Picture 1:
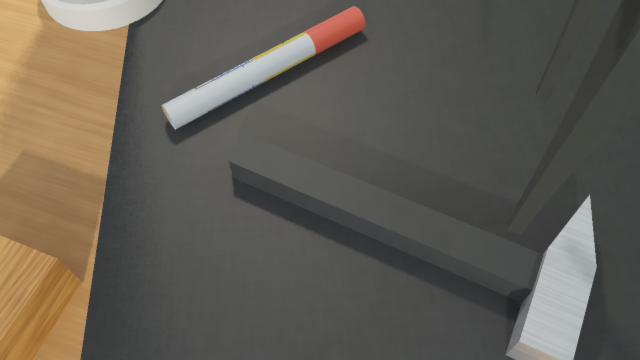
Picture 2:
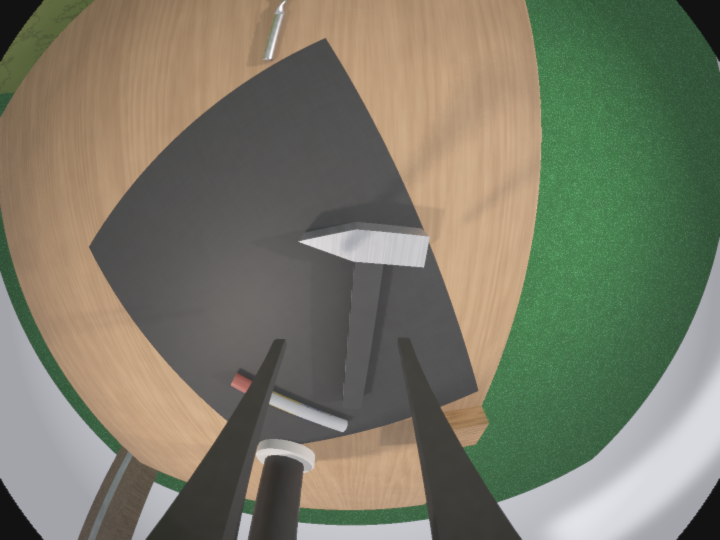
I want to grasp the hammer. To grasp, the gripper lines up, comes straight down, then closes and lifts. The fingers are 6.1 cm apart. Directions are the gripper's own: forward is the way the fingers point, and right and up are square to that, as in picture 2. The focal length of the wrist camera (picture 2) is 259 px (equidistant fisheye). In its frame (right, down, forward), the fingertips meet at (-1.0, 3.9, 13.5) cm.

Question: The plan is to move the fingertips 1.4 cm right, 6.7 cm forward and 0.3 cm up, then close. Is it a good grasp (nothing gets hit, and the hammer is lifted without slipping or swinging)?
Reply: Yes.

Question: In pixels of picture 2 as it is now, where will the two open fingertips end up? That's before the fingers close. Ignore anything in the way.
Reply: (323, 282) and (403, 280)

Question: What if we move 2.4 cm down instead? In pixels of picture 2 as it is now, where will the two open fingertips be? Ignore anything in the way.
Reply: (293, 371) and (395, 371)

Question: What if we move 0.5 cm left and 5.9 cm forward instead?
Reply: (297, 291) and (379, 290)

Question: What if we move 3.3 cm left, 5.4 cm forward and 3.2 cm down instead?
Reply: (268, 330) and (343, 330)

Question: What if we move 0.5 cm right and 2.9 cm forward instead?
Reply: (303, 314) and (399, 312)

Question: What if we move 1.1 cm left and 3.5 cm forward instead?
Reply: (283, 308) and (374, 307)

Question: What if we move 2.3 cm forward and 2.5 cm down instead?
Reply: (299, 348) and (390, 347)

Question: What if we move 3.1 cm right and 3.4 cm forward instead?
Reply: (344, 309) and (436, 306)

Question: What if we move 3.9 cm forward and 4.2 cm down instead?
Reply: (306, 352) and (387, 351)
